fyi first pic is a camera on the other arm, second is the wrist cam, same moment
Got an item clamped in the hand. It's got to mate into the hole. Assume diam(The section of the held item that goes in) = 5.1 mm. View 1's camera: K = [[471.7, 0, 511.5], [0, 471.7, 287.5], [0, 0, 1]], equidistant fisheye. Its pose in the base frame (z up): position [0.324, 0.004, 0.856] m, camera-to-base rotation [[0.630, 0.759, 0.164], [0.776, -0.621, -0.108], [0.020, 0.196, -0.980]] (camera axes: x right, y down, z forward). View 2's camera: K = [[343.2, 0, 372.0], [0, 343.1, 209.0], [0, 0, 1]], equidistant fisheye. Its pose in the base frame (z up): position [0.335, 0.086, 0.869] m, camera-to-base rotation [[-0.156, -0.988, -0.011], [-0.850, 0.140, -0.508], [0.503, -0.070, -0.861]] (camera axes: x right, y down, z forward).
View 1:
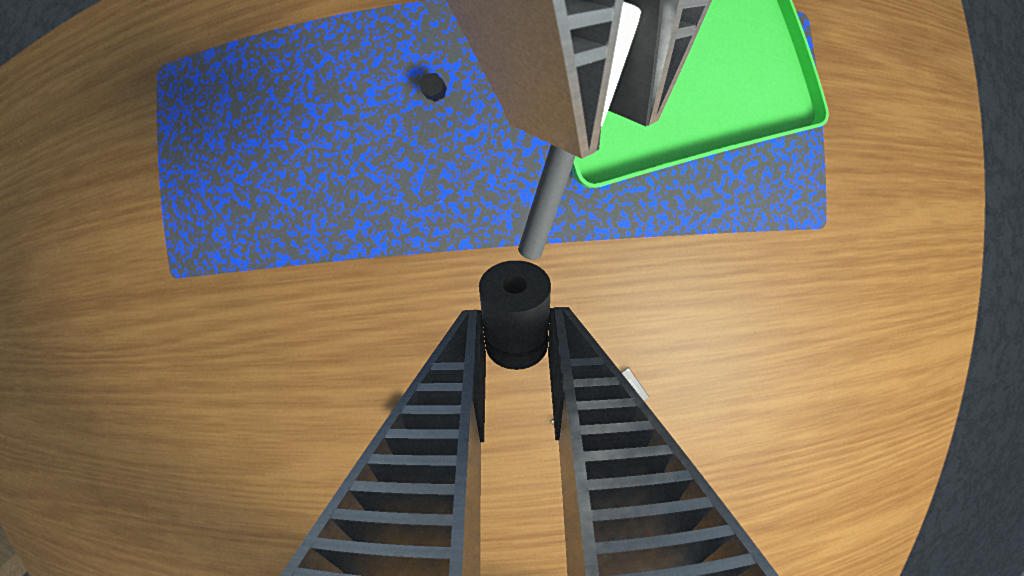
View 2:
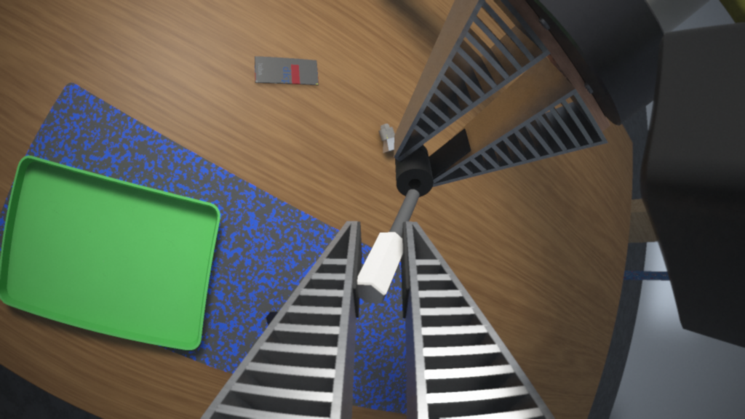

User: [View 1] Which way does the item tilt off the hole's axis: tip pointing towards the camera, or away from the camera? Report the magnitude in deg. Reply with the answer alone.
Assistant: towards, 10°

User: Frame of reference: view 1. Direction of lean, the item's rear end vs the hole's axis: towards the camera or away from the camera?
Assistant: away

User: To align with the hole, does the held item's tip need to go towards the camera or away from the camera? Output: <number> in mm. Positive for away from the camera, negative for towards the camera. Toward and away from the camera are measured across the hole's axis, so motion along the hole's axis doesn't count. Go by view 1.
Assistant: 1

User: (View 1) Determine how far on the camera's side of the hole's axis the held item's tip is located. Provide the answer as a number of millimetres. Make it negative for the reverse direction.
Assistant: 1

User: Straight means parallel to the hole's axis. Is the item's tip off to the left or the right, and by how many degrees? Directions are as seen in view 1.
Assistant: The left, 16°
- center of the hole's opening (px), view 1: [514, 284]
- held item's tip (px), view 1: [529, 254]
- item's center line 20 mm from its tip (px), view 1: [557, 167]
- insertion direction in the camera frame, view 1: [0.03, 0.69, 0.72]
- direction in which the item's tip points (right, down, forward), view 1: [-0.25, 0.78, 0.57]
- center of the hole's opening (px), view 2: [414, 183]
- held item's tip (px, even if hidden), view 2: [413, 193]
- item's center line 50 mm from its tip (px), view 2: [372, 286]
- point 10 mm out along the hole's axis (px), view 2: [416, 198]
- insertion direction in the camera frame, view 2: [0.02, -0.68, 0.73]
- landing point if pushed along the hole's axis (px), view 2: [412, 177]
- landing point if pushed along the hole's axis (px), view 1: [529, 289]
